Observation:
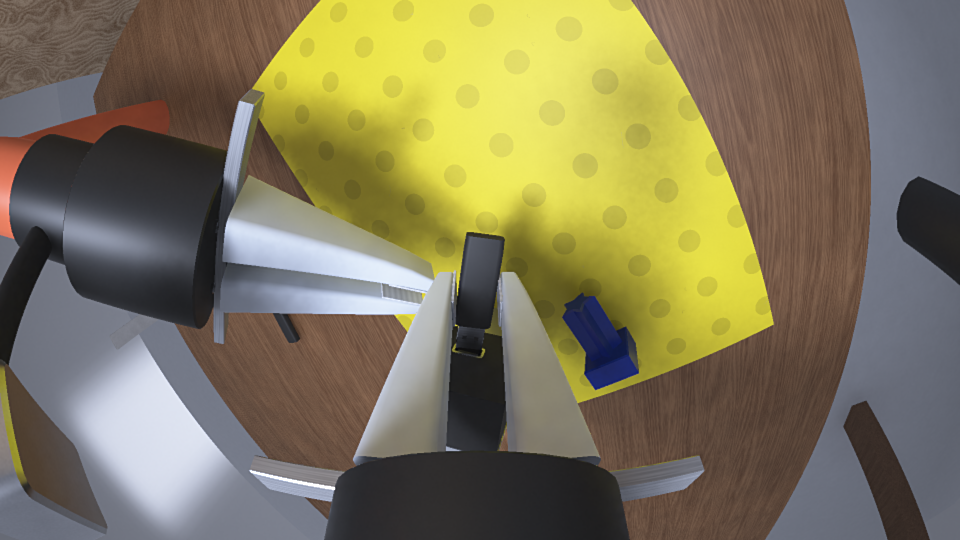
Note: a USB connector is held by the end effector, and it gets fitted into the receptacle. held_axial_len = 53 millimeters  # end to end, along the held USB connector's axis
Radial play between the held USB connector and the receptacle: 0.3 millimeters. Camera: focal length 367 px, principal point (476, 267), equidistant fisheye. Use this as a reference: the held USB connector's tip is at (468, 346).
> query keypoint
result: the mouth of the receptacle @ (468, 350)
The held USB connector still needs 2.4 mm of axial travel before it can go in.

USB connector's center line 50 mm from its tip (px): (484, 242)
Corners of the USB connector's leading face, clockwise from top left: (455, 342), (481, 345), (481, 350), (455, 347)
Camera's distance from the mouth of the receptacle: 17.2 cm
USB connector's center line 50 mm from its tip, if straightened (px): (475, 247)
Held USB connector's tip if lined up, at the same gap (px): (468, 346)
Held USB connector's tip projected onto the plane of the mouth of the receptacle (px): (468, 350)
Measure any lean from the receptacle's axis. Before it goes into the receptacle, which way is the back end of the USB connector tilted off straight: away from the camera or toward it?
The back end is tilted 9.0° away from the camera.
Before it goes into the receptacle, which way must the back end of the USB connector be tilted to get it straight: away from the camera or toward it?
The back end must be tilted 9.0° toward the camera.
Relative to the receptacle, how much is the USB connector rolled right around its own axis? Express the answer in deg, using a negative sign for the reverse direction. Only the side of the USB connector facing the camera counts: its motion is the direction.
16.4
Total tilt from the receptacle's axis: 9.9 degrees
